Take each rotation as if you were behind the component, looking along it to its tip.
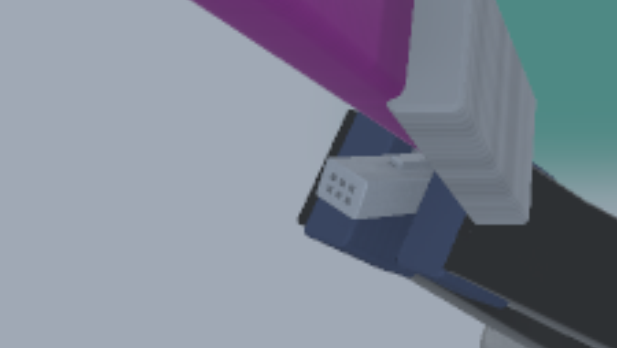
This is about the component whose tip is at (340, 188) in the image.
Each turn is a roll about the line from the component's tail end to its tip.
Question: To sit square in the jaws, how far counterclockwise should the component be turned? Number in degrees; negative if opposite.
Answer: -14
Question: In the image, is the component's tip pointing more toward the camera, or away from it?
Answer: Toward
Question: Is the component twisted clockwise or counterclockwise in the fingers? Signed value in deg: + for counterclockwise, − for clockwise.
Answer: 14
